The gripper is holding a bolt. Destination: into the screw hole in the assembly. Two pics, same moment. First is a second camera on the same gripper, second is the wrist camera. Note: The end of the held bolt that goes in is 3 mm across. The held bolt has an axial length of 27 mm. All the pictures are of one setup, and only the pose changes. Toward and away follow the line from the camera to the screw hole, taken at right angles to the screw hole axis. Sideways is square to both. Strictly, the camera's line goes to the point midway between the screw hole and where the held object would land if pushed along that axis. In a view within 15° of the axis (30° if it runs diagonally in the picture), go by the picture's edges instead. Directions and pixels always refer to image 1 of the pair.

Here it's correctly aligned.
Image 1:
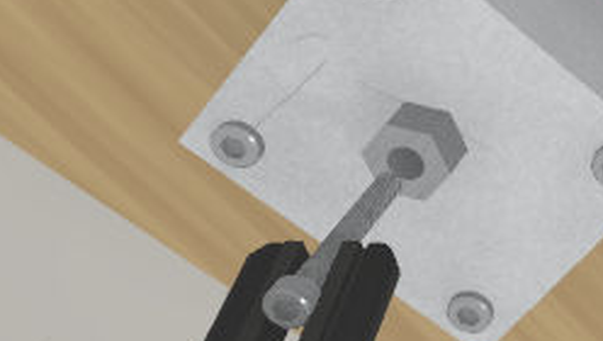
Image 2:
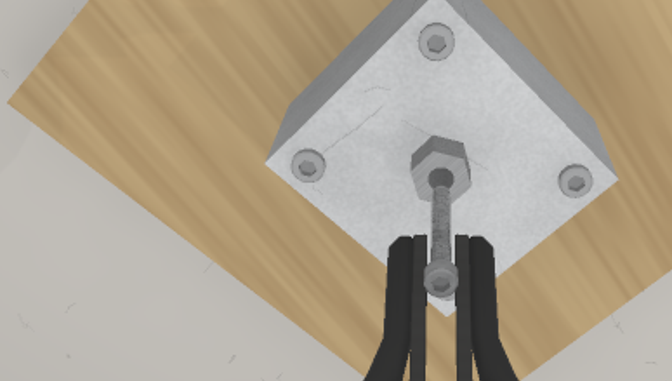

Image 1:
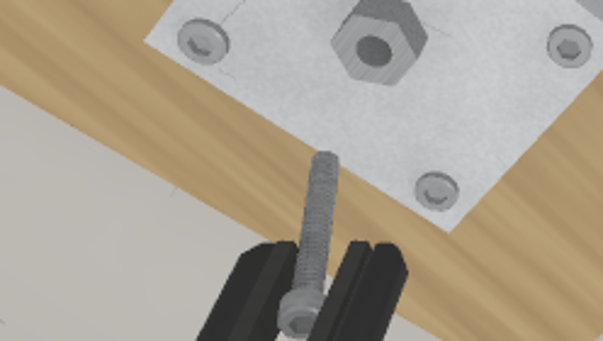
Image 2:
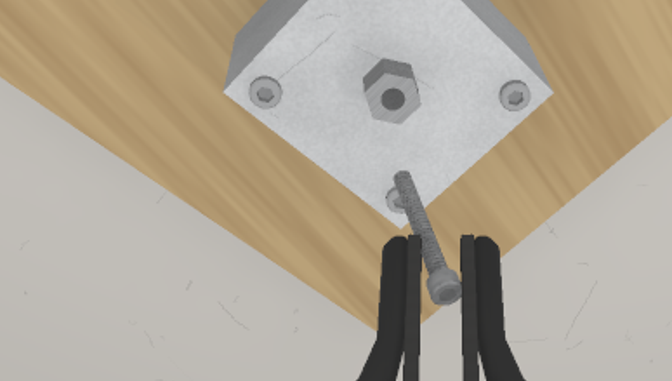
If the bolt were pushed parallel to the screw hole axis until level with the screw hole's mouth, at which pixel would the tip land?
[376, 67]
